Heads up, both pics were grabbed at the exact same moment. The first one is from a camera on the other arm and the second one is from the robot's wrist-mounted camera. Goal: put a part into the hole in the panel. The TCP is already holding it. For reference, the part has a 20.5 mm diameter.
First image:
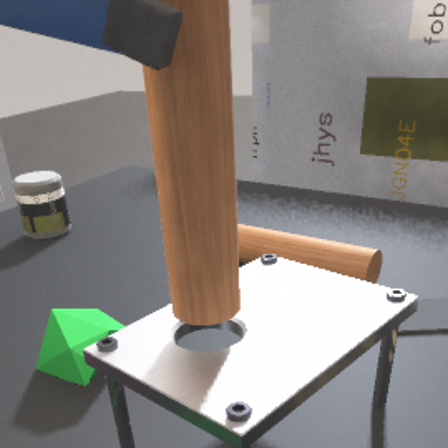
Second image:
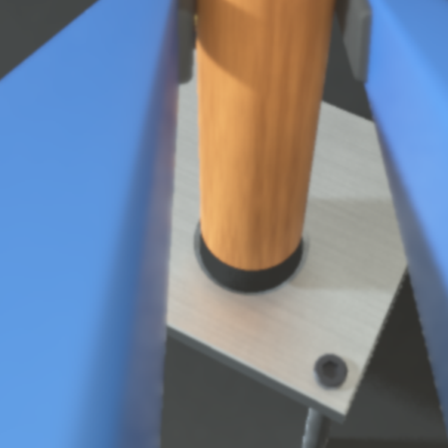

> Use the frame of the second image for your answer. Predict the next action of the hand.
It's lined up and straight, so push it straight in.
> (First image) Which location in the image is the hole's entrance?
(208, 330)
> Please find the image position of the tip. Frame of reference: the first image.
(206, 308)
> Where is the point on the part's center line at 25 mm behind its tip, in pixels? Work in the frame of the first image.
(199, 225)
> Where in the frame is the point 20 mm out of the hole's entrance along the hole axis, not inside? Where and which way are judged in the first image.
(203, 269)
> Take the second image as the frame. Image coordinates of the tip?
(252, 222)
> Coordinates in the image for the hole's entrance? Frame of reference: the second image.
(251, 240)
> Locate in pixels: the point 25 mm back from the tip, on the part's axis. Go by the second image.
(256, 152)
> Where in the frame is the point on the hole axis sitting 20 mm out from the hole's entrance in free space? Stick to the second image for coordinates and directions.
(254, 189)
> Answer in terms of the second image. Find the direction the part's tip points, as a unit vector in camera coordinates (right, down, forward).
[-0.04, 0.67, 0.74]
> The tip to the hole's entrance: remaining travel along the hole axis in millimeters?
7.7 mm
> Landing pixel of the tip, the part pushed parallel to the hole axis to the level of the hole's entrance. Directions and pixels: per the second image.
(251, 241)
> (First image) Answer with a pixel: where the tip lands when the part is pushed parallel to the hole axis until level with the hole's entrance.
(208, 330)
